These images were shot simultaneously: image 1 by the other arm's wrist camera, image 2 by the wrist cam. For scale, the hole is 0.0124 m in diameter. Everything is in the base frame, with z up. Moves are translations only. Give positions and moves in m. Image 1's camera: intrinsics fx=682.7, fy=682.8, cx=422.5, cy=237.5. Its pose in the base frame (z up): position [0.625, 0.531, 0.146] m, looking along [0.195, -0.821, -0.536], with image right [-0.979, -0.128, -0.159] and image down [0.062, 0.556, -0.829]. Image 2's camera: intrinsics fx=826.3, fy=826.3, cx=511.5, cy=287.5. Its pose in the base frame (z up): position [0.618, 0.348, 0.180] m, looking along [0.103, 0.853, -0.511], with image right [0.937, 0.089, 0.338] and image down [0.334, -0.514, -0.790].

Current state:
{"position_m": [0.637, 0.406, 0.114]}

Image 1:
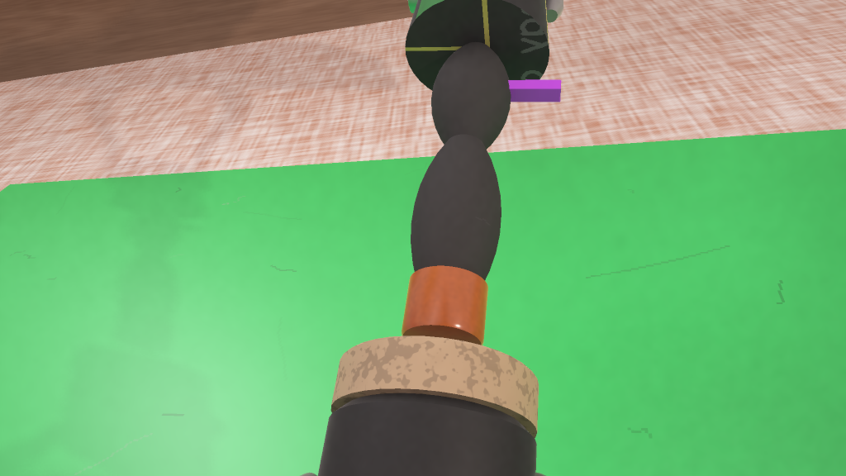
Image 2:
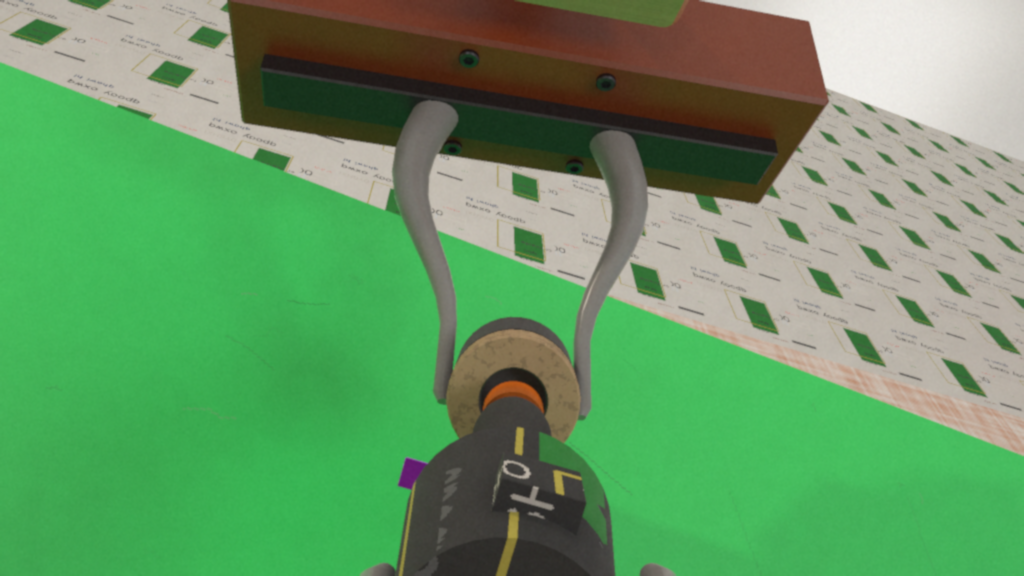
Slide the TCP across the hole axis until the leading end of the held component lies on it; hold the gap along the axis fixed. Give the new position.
[0.637, 0.406, 0.114]

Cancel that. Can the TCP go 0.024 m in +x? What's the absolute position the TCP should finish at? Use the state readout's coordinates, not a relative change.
[0.661, 0.406, 0.114]
